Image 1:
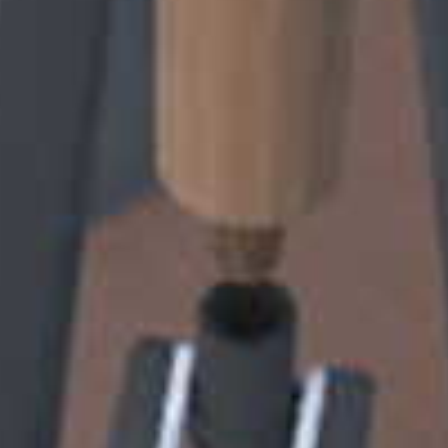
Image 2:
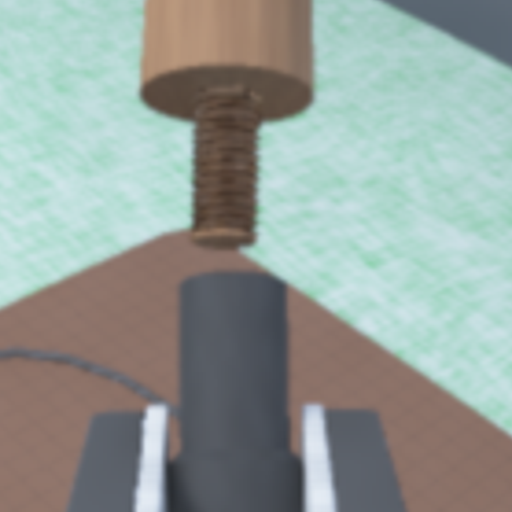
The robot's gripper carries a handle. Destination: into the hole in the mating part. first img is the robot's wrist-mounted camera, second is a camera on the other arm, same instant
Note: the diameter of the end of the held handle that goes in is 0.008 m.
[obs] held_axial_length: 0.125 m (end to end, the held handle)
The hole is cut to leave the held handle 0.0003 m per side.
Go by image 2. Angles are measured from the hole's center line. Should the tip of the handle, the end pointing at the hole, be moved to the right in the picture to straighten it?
Yes

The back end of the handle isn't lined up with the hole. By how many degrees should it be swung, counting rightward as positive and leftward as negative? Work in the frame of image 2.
-2°

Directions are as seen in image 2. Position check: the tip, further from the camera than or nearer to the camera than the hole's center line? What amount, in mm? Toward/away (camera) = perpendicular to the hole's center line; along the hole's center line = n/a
Further, 4.0 mm

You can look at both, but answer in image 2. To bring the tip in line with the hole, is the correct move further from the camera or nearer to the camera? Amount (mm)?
Nearer, 4.0 mm

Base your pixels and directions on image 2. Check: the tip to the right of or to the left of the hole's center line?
Left

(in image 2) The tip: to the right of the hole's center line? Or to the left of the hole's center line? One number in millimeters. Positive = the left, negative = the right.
+0.9
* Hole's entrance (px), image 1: [247, 311]
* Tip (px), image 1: [246, 255]
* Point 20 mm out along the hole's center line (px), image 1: [246, 198]
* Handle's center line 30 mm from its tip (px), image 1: [254, 70]
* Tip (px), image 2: [224, 242]
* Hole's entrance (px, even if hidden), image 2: [232, 281]
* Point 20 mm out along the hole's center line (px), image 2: [230, 108]
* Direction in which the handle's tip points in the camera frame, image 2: [-0.02, 1.00, -0.04]
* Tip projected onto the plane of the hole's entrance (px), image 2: [224, 289]
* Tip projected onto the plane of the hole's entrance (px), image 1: [246, 284]

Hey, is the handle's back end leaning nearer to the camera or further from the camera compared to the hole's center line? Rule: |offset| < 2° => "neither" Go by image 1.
neither
